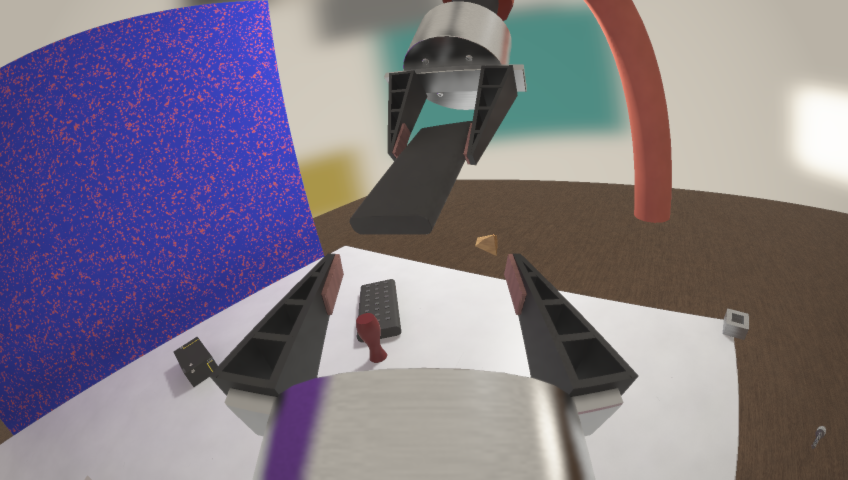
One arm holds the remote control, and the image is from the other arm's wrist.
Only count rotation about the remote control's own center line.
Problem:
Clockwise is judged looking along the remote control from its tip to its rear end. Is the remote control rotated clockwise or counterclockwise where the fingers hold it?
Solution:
counterclockwise
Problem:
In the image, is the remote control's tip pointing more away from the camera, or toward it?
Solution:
toward
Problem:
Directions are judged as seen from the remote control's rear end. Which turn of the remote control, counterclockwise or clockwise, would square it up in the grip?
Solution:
counterclockwise
